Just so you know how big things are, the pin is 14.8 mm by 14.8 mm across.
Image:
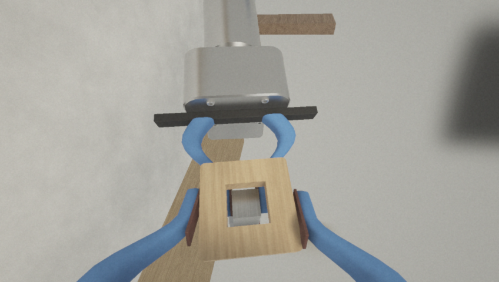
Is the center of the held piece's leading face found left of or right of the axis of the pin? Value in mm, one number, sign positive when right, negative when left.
0.3
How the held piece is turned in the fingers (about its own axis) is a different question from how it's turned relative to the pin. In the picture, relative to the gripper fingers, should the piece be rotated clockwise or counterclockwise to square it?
It should be rotated clockwise.
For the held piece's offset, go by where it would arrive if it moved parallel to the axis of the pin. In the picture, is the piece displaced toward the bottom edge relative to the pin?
Yes
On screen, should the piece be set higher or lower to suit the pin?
higher
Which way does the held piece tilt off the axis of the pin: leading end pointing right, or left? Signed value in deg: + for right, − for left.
2
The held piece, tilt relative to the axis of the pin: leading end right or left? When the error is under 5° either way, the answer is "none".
none
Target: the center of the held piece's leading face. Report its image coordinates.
(247, 207)
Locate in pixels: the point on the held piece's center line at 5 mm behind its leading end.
(247, 204)
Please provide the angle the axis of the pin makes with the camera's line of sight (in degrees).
14°
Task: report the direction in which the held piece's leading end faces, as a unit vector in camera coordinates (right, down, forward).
[-0.01, 0.51, 0.86]
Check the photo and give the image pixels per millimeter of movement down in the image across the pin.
1.9
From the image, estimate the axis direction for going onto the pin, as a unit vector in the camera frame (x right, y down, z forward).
[-0.04, 0.49, 0.87]
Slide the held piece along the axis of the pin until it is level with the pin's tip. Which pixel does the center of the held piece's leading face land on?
(246, 211)
